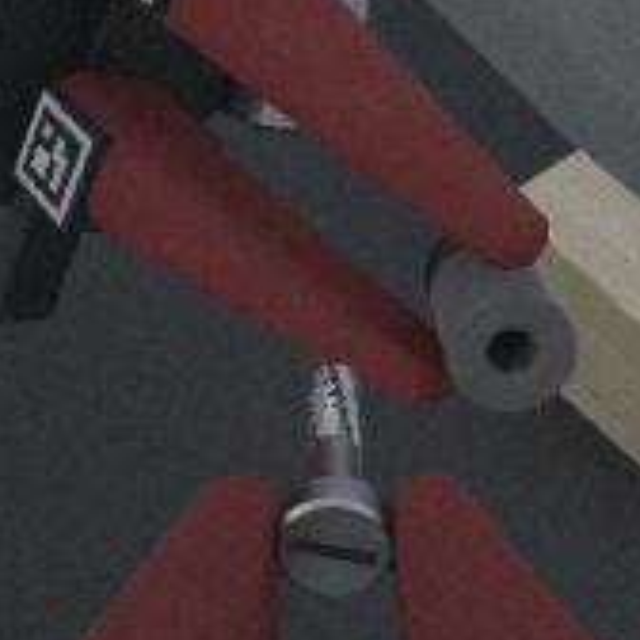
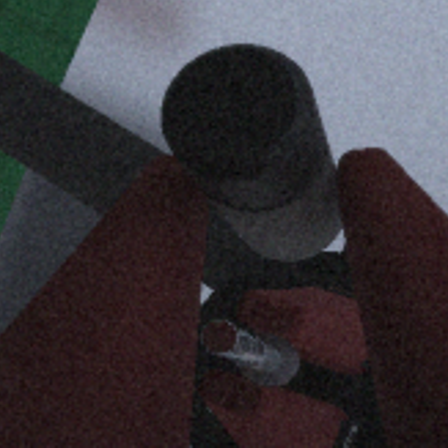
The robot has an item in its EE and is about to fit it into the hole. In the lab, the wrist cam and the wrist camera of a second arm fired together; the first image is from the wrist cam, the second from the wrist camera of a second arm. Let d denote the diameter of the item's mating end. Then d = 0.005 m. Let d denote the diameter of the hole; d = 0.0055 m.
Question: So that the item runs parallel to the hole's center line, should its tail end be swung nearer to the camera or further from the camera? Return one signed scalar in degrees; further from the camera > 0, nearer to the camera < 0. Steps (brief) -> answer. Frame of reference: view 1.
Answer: Leading end at (335, 382)
30 mm back along its center line: (334, 529)
If it were straight, that would be at (334, 529)
The difference has a component of 0.0 px nearer to the camera
At about 10.4 px/mm, that's 0.0 / 10.4 = 0.0 mm
Its tail end leans asin(0.0 / 30) = 0° that way
=> 0
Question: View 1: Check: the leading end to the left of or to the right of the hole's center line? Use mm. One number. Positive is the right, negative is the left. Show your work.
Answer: Leading end at (335, 382), hole at (514, 355)
Gap along the axis ≈ 1.4 mm
Pushed straight in, it lands at (335, 377)
Its miss has a component of 179.9 px to the left
Scale that way ≈ 9.16 px/mm
Offset = 179.9 / 9.16 = 19.6 mm
=> -19.6
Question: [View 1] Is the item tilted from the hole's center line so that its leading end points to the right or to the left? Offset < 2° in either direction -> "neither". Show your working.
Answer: Leading end at (335, 382)
30 mm back along its center line: (334, 529)
If it were straight, that would be at (334, 529)
The difference has a component of 0.0 px to the left
At about 12.54 px/mm, that's 0.0 / 12.54 = 0.0 mm
Its tail end leans asin(0.0 / 30) = 0° that way
=> neither
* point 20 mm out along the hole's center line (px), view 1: (551, 435)
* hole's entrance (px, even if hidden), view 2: (289, 209)
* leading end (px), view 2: (219, 336)
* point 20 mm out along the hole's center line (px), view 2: (311, 246)
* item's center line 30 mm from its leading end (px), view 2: (266, 359)
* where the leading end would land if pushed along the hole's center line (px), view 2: (216, 335)
